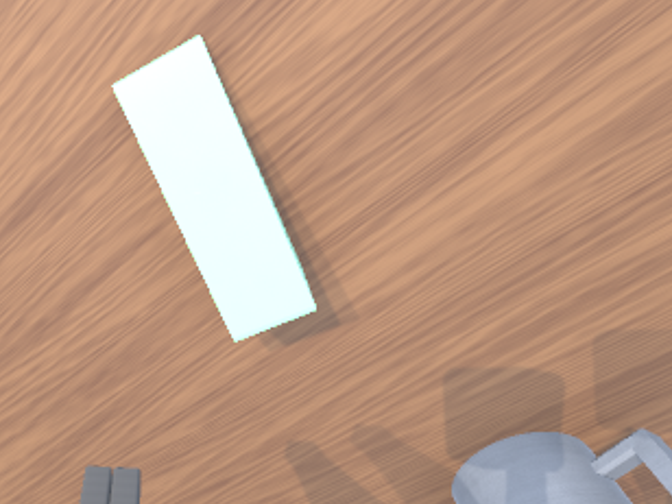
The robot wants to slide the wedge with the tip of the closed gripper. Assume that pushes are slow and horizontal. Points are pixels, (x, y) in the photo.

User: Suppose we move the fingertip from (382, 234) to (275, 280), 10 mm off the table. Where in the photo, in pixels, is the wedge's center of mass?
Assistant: (233, 226)

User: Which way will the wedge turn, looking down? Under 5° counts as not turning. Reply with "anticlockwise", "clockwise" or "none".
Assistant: clockwise
